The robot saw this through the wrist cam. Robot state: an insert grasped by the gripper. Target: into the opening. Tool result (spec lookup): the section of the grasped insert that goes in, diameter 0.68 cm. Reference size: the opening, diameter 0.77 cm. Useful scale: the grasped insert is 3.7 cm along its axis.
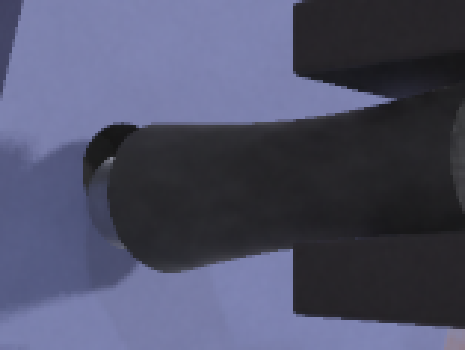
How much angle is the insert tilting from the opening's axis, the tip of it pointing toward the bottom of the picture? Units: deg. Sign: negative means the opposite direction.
0
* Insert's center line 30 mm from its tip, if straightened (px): (423, 170)
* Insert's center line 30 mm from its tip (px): (423, 170)
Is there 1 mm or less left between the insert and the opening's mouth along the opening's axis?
Yes
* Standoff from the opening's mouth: 0.2 mm
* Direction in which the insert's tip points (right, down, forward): [-0.74, -0.02, 0.68]
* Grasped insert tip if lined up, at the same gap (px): (127, 176)
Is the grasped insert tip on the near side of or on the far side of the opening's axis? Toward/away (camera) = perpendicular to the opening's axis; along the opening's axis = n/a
Near side
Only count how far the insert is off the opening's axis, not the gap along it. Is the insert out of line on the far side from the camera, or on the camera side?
On the camera side, 0.7 mm.
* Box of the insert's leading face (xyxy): [85, 155, 161, 249]
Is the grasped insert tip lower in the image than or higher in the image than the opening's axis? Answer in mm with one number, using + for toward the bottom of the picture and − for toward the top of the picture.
+1.8
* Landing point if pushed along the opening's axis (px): (122, 202)
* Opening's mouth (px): (126, 176)
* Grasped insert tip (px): (124, 202)
